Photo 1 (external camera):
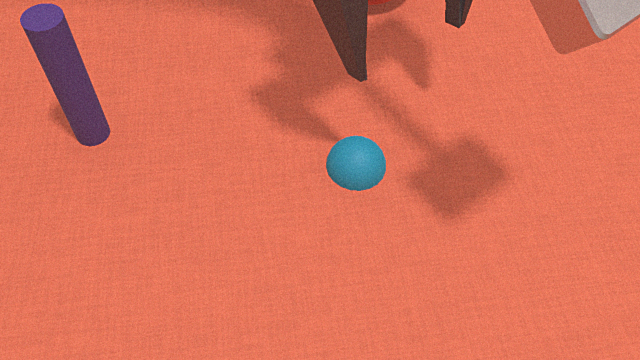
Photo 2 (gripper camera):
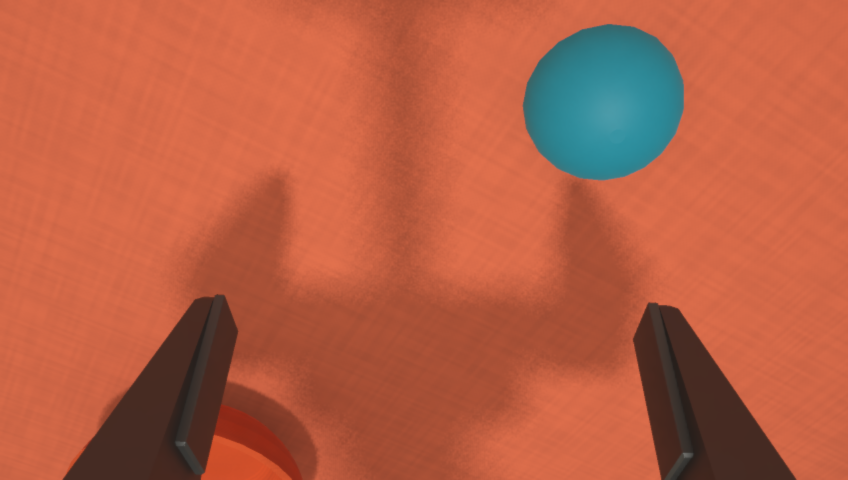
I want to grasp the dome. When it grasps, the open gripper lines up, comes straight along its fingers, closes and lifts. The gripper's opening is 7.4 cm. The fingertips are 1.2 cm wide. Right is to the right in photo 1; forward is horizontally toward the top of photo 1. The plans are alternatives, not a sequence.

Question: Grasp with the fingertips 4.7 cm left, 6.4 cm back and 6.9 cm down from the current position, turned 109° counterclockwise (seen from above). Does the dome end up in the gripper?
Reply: No

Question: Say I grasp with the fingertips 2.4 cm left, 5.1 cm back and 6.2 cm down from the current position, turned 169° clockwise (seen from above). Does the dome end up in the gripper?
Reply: No.
